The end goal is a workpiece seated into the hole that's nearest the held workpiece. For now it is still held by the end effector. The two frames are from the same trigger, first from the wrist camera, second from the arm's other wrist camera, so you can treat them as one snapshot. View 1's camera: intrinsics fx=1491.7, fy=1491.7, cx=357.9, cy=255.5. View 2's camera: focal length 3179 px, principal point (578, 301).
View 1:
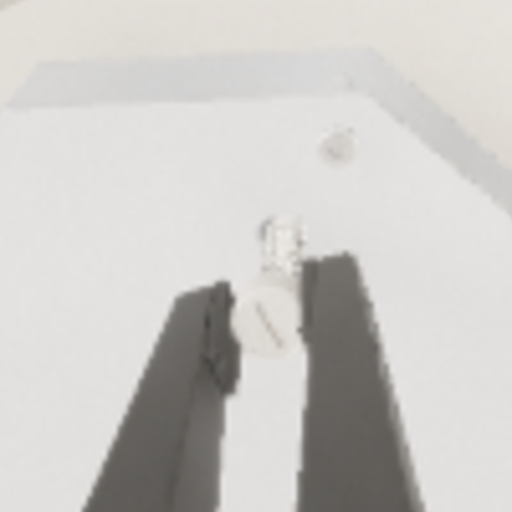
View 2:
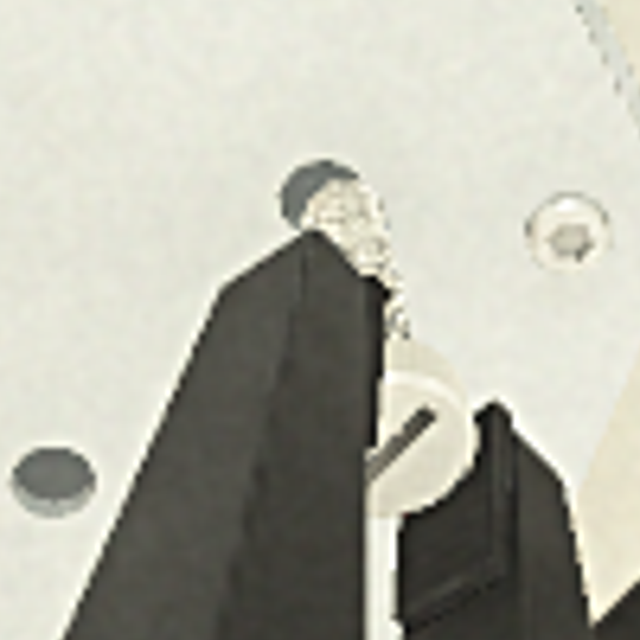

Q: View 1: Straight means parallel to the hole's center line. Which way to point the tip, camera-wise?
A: Toward the camera.

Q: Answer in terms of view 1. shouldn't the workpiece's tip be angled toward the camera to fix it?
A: yes

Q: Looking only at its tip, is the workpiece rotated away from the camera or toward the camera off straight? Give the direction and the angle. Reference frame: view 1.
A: Away from the camera, 2°

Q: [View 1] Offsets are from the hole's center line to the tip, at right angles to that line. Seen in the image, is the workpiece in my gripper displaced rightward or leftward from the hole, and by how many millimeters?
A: Rightward, 1 mm

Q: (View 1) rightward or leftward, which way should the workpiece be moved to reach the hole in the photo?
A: leftward

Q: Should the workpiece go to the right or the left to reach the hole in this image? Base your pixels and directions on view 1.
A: The left

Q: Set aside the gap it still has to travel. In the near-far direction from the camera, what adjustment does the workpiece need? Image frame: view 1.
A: Move it farther from the camera.

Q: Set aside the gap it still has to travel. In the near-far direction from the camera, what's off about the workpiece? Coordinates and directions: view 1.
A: It's too near the camera.
